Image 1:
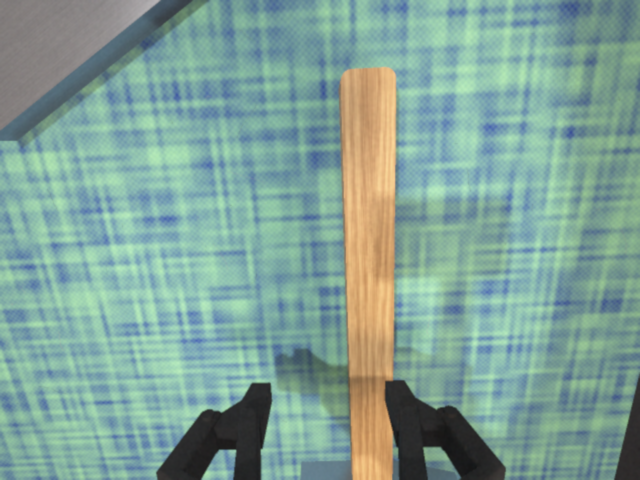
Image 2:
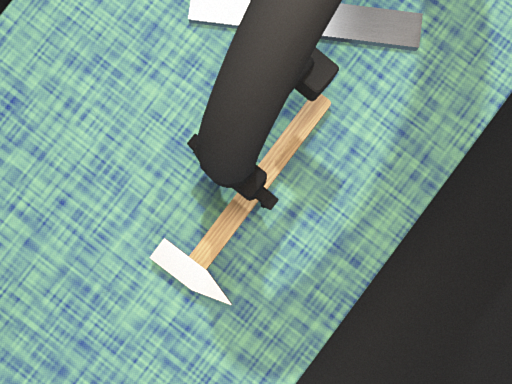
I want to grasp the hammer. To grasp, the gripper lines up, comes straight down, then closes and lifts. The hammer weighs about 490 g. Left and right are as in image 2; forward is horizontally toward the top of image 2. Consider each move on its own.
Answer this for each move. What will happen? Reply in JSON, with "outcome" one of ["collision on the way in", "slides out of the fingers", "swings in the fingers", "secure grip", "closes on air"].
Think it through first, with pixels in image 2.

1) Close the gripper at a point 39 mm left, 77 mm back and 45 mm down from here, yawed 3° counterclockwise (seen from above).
Open fingertips: (181, 236) and (217, 262)
Their height above the table: 7 mm
Way in: clear.
The fingers overlap it by 13 mm from their tips.
Width at the pads: 22 mm
Once gripped, the pads press on it head-on.
Weight: about 490 g
Center of mass: (197, 258), 10 mm horizontally from the middle of where it's gripped
The pads can hold that.
Answer: {"outcome": "secure grip"}

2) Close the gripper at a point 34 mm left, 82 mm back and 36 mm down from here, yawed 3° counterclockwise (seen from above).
Open fingertips: (185, 241) and (221, 266)
Their height above the table: 16 mm
Way in: clear.
The fingers overlap it by 4 mm from their tips.
Width at the pads: 23 mm
Once gripped, the pads press on it head-on.
Weight: about 490 g
Center of mass: (197, 258), 9 mm horizontally from the middle of where it's gripped
The pads can hold that.
Answer: {"outcome": "secure grip"}
